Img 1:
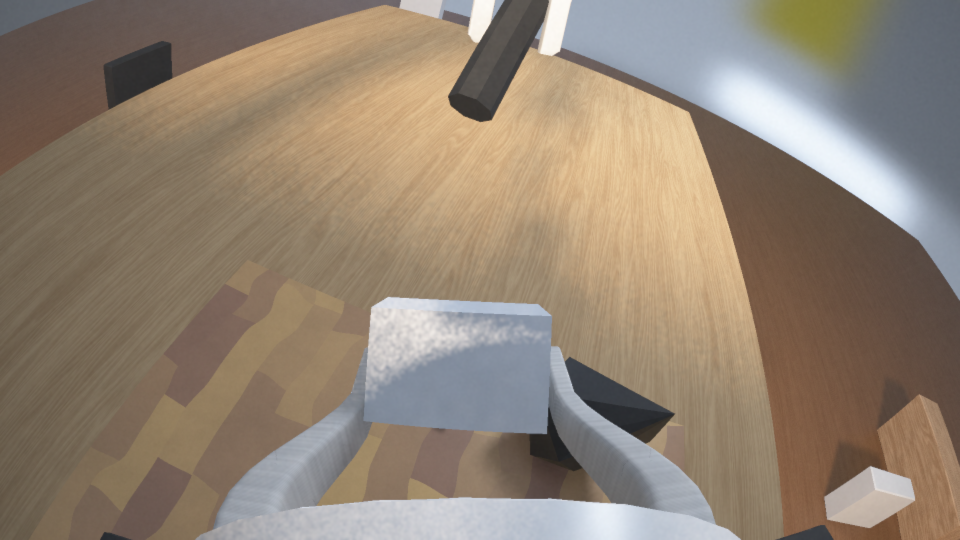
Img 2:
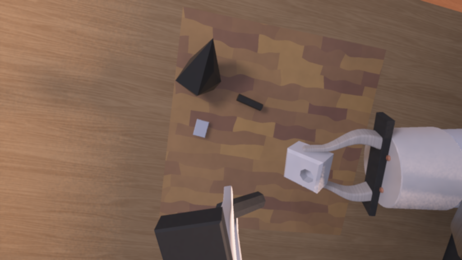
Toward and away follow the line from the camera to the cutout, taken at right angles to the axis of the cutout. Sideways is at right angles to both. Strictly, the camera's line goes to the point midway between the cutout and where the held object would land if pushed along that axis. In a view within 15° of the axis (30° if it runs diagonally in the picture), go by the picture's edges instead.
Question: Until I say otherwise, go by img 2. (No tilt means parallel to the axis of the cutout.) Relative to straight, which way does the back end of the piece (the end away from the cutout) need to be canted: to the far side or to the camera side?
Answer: Far side

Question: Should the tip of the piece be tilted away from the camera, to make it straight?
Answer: No

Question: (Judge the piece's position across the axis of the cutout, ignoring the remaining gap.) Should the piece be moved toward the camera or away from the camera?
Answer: toward the camera

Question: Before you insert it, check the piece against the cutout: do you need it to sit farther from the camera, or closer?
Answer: Closer

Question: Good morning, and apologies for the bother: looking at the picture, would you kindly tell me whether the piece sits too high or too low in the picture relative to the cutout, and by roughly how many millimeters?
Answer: Too high, by 9.8 mm

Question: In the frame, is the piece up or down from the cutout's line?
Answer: It's up from the line in the frame.

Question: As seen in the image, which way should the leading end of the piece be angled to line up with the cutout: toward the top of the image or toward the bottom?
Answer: top

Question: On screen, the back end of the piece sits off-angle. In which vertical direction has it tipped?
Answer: Up

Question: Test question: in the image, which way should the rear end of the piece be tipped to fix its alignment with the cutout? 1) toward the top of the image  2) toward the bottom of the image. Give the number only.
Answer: 2
